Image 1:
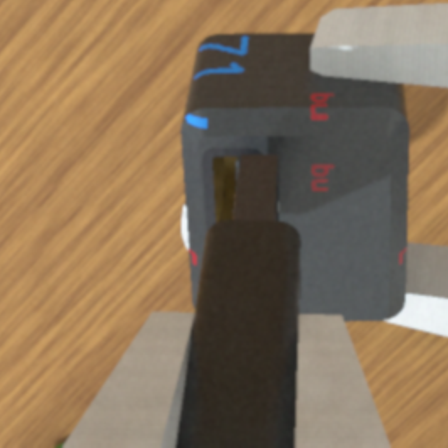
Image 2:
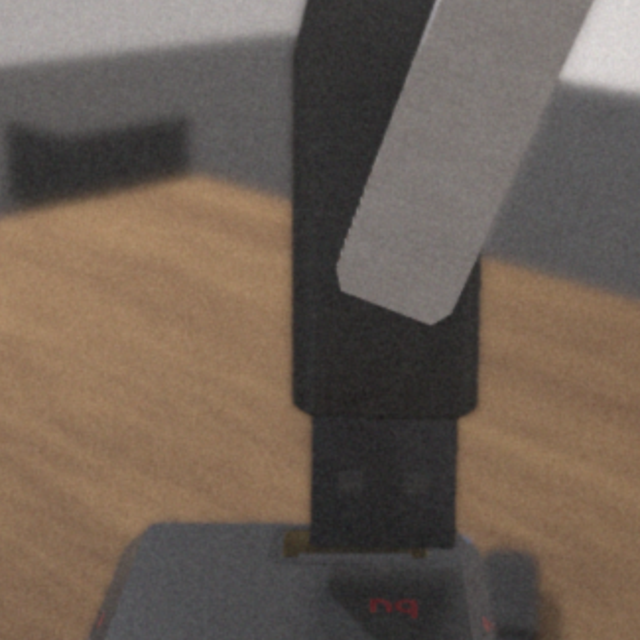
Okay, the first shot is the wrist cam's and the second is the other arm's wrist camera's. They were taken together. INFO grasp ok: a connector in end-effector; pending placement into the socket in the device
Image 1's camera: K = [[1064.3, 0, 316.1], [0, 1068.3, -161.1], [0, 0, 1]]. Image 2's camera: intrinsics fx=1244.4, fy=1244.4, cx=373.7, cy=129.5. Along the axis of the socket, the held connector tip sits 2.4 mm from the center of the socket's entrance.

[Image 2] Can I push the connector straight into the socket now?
No. Shift the connector 2.3 mm left and 3.1 mm to the far side. Then push it straight in.

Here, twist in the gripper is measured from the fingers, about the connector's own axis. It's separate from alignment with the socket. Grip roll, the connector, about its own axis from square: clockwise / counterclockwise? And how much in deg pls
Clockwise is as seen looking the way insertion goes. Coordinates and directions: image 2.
0 degrees
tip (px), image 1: (259,197)
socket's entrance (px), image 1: (235,200)
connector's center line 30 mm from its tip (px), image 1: (241,427)
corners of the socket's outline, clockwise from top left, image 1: (211,156), (254,156), (257,242), (216,242)
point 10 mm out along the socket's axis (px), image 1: (228,262)
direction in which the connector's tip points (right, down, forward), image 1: [0.00, -0.36, 0.93]
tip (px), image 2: (383,535)
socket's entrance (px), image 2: (355,544)
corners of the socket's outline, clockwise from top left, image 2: (285,530), (425,531), (428,558), (281,557)
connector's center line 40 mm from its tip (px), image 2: (389,56)
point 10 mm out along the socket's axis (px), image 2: (356,433)
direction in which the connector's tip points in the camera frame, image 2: [-0.01, 0.99, 0.15]
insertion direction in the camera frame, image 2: [-0.01, 0.99, 0.15]
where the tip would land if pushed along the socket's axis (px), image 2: (382,562)
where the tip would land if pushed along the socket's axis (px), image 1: (260,183)
